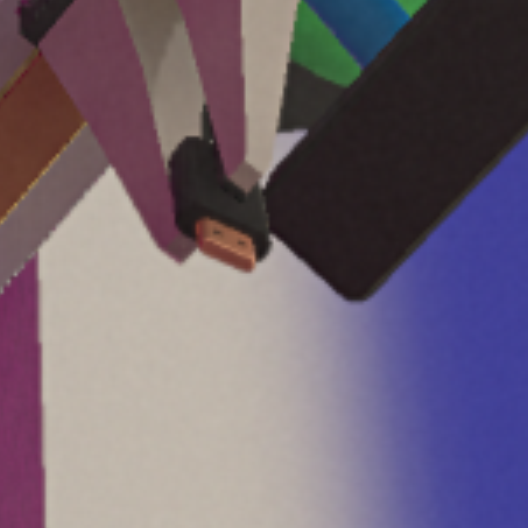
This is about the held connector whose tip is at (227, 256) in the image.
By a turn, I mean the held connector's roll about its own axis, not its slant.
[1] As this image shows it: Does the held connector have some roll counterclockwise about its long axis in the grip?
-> Yes
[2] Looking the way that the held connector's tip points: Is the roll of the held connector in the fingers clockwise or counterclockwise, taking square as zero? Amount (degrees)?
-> Clockwise, 14°
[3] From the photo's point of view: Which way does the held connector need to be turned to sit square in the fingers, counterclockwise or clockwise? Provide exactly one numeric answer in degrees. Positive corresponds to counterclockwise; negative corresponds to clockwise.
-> -14
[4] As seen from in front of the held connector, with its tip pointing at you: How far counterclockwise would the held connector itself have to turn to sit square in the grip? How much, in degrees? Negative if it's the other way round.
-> -14
